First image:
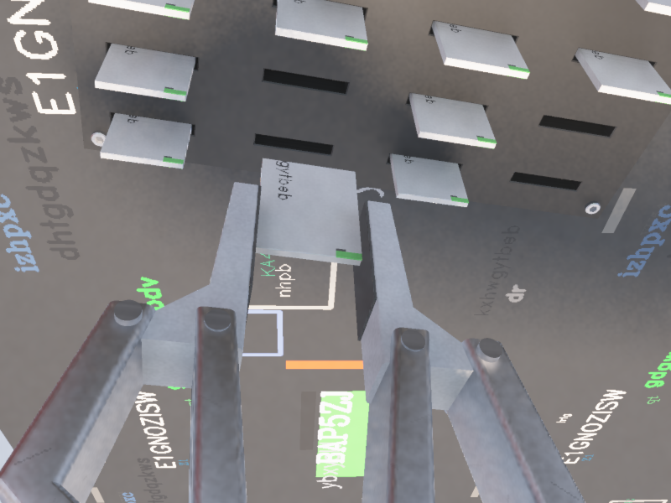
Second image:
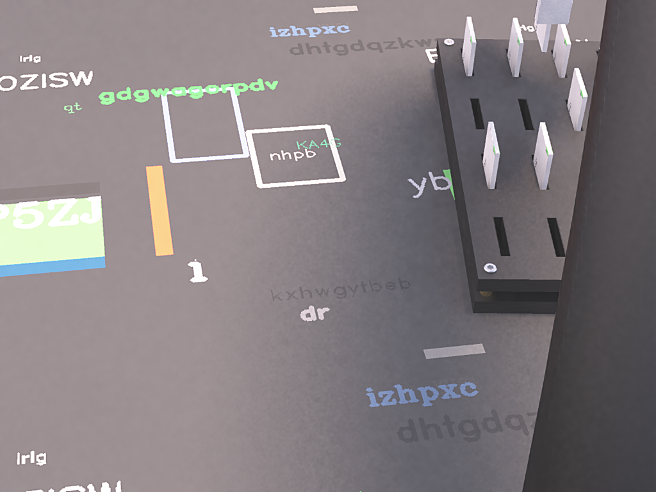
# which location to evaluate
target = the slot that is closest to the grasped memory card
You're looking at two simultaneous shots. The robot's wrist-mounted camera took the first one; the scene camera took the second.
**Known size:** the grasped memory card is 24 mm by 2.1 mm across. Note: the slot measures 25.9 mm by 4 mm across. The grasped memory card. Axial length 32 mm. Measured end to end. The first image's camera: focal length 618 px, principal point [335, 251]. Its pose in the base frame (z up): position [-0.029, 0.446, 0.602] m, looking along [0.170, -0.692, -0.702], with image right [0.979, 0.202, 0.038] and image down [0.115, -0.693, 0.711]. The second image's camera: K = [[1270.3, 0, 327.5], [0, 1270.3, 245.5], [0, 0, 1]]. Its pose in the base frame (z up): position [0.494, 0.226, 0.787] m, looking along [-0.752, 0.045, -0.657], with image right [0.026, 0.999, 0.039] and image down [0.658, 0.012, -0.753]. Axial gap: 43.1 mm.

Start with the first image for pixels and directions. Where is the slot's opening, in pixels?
[305, 82]
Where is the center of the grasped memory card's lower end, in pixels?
[308, 167]
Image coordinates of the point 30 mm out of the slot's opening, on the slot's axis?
[306, 139]
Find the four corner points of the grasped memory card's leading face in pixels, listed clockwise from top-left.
[262, 157], [355, 171], [353, 177], [261, 164]
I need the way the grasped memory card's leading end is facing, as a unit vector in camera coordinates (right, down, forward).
[-0.03, -0.71, 0.70]
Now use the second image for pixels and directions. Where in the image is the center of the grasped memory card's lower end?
[540, 38]
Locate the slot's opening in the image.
[526, 114]
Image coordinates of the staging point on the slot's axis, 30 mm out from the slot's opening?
[535, 61]
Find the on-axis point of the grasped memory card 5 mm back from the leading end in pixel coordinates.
[541, 29]
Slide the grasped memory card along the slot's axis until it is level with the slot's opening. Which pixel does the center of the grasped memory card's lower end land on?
[527, 114]
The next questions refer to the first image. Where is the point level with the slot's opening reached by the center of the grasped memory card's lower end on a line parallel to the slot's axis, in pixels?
[307, 81]
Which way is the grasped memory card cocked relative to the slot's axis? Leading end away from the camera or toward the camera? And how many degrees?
0°
